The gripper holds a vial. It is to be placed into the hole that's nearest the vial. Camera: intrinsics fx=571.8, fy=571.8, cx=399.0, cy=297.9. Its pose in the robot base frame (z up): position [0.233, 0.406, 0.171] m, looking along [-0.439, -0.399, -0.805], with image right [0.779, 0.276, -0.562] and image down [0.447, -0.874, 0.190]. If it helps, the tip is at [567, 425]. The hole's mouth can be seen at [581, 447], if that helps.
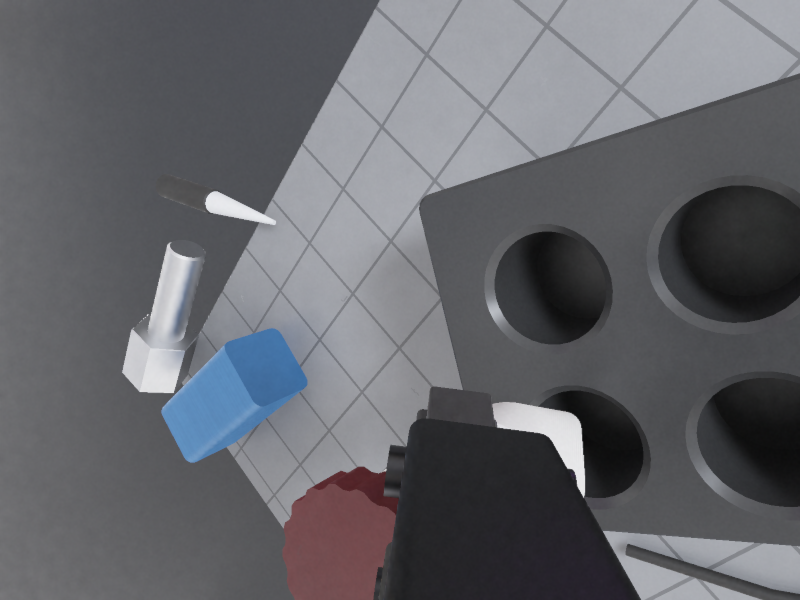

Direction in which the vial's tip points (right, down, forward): [0.62, -0.17, 0.77]

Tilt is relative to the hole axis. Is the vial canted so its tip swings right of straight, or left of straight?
Right

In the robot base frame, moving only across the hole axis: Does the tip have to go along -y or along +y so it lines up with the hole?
-y
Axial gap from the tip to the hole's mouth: 7 mm
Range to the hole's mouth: 15.4 cm

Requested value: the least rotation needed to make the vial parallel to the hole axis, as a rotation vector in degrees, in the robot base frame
[-1, 4, 0]

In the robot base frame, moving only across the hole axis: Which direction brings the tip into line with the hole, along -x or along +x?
+x
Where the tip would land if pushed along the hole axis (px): [576, 414]

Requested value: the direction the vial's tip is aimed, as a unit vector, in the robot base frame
[0.07, 0.02, -1.00]

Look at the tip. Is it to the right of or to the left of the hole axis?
Left

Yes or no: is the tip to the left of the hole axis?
Yes
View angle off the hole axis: 30°

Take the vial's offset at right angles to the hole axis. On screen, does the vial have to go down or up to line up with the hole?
Down

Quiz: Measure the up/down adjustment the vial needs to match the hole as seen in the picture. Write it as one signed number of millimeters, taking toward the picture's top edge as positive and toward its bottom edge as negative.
-8 mm
